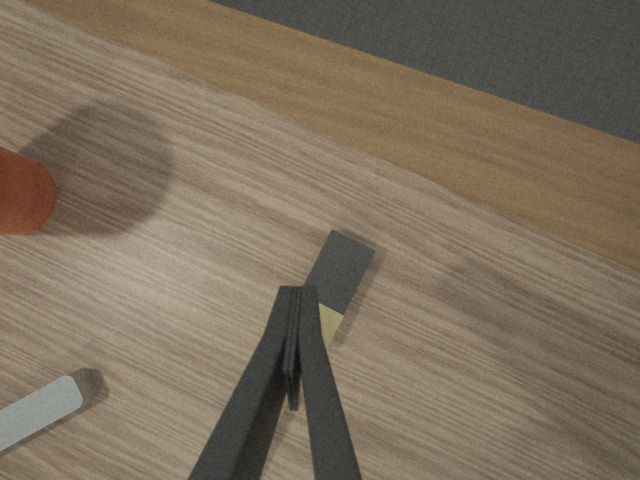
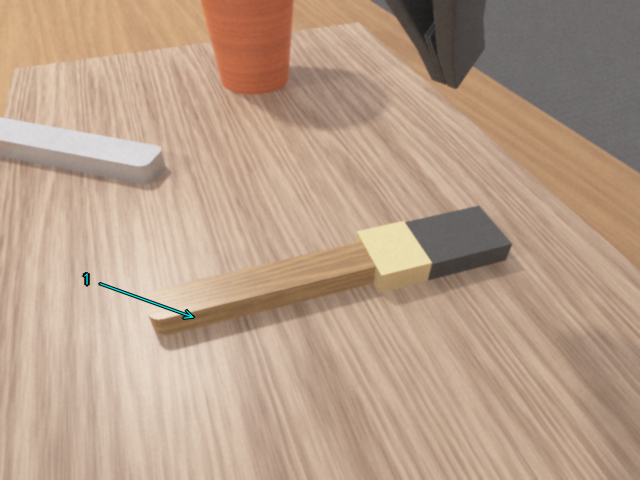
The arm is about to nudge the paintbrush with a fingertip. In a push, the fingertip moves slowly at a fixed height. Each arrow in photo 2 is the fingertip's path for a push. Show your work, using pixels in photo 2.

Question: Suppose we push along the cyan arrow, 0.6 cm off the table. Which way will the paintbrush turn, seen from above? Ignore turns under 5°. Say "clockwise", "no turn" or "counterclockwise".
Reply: Center of mass: (356, 264)
Path: (99, 283) to (192, 317)
Looking along the push, its line passes 5.8 cm right of the center of mass.
Pushing on the right turns it counterclockwise.
Answer: counterclockwise
